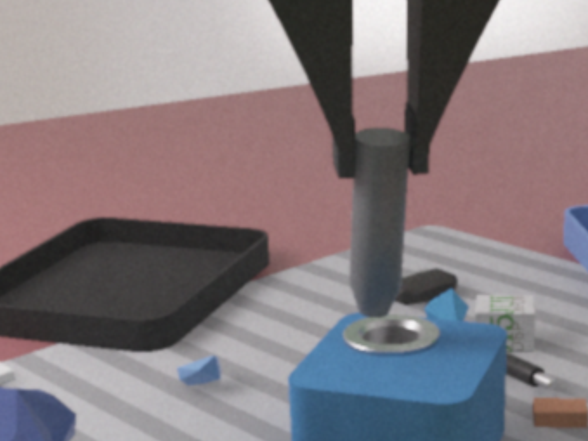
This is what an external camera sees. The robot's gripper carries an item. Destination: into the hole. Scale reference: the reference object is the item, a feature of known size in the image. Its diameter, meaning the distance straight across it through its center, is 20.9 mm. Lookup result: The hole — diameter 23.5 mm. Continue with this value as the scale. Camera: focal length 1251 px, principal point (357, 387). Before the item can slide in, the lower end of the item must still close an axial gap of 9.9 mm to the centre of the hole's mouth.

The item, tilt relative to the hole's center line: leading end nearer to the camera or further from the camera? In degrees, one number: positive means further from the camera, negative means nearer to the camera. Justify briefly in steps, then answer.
If it were straight, the item would be seen about 69° from end-on
It's seen about 63° from end-on
Its rear end leans 69 - 63 = 6° nearer to the camera, so its leading end points further from the camera
Answer: 6
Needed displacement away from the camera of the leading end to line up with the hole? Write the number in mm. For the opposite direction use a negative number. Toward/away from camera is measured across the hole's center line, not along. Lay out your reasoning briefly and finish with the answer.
Leading end at (373, 310), hole at (391, 331)
Gap along the axis ≈ 9.9 mm
Pushed straight in, it lands at (374, 333)
Its miss has a component of 1.2 px nearer to the camera
Scale that way ≈ 0.93 px/mm
Offset = 1.2 / 0.93 = 1.3 mm
Answer: 1.3
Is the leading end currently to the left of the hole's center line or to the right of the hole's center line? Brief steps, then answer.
Leading end at (373, 310), hole at (391, 331)
Gap along the axis ≈ 9.9 mm
Pushed straight in, it lands at (374, 333)
Its miss has a component of 17.1 px to the left
Scale that way ≈ 2.46 px/mm
Offset = 17.1 / 2.46 = 7.0 mm
Answer: Left
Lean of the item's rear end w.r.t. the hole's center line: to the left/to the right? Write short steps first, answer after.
Leading end at (373, 310)
50 mm back along its center line: (379, 194)
If it were straight, that would be at (371, 189)
The difference has a component of 8.3 px to the right
At about 2.6 px/mm, that's 8.3 / 2.6 = 3.2 mm
Its rear end leans asin(3.2 / 50) = 4° that way, so its leading end points to the left
Answer: Right
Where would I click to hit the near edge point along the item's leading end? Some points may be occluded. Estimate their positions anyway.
(373, 317)
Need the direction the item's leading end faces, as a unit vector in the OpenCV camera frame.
[-0.04, 0.86, 0.51]
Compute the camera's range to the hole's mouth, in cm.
51.0 cm
